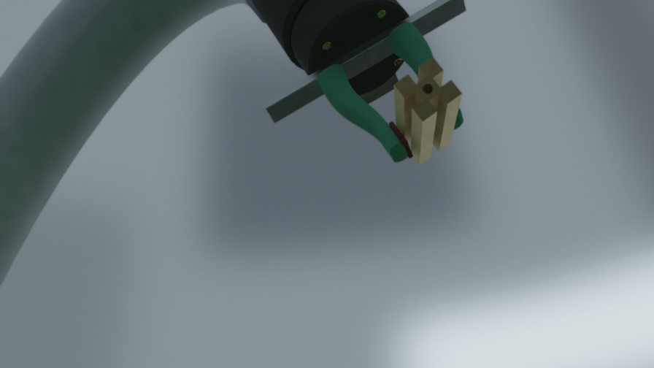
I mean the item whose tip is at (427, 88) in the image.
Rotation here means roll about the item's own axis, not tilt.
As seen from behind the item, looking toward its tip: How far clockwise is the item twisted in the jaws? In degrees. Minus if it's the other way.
5
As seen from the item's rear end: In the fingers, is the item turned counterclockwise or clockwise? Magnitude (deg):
Clockwise, 5°
